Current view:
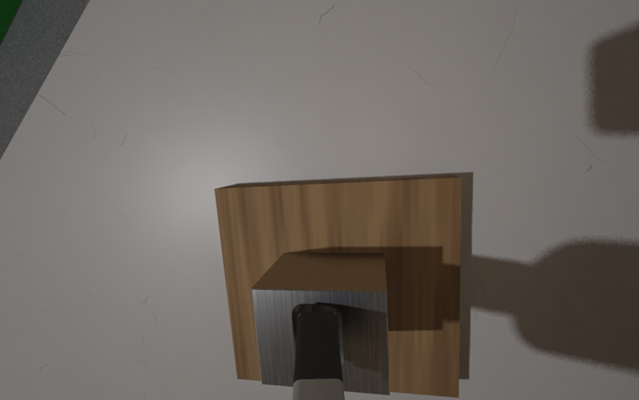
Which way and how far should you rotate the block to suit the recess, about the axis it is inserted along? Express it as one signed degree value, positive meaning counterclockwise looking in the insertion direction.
+4°
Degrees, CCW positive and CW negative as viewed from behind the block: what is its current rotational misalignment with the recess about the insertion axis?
-4°
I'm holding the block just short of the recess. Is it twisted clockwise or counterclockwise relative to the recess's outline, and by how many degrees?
Clockwise, 4 degrees.
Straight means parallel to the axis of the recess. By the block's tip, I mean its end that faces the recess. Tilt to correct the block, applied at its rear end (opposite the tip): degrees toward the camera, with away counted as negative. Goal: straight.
8°
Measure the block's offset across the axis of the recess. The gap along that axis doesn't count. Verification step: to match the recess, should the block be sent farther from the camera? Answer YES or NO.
YES
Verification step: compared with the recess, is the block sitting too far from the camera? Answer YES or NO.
NO
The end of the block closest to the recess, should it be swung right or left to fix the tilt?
It should be swung right.
